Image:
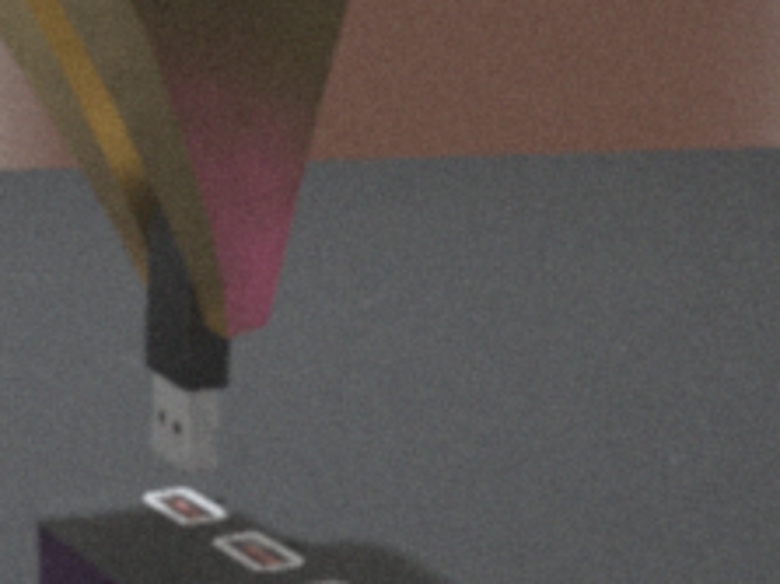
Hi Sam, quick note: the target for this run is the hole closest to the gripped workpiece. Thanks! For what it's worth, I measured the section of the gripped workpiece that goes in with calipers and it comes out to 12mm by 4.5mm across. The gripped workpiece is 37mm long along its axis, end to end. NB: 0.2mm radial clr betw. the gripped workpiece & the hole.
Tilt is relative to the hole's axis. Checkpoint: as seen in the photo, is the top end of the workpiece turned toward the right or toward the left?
right
